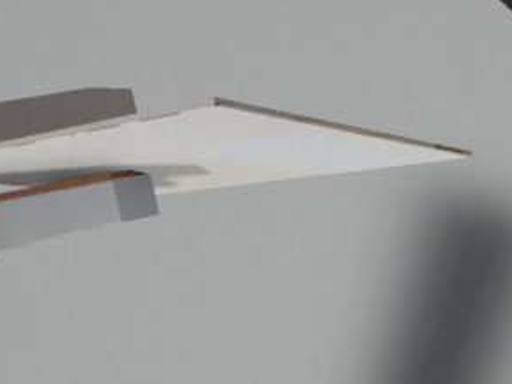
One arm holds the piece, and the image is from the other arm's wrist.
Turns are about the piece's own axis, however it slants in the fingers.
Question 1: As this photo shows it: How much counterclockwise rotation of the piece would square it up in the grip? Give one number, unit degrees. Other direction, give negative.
12
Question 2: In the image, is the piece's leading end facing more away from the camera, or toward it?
Toward
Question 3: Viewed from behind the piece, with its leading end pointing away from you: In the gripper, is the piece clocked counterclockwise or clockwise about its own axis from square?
Counterclockwise
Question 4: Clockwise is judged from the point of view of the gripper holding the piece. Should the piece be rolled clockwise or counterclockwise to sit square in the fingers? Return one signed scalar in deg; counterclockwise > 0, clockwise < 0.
-12
